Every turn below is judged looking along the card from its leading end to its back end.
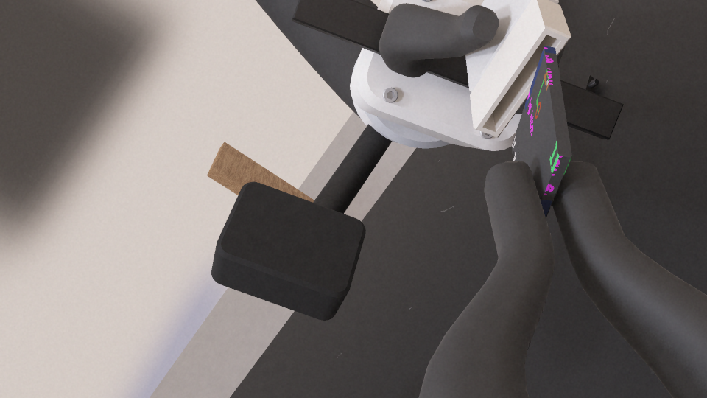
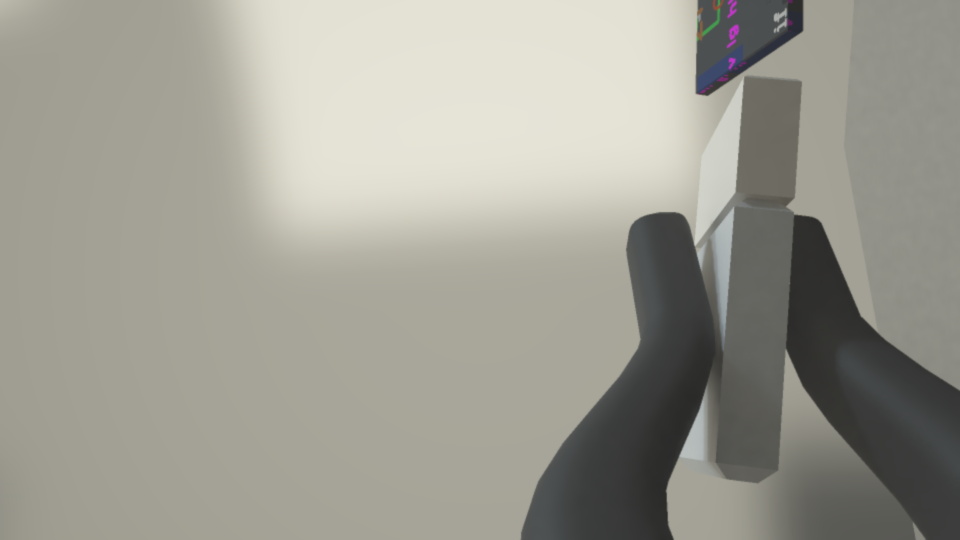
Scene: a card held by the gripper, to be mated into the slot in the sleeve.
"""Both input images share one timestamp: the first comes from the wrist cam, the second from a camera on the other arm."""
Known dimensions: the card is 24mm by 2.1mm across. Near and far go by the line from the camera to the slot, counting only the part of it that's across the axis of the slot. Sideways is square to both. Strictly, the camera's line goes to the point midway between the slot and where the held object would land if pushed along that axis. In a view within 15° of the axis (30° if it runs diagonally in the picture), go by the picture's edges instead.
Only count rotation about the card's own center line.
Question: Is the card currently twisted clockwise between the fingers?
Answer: no
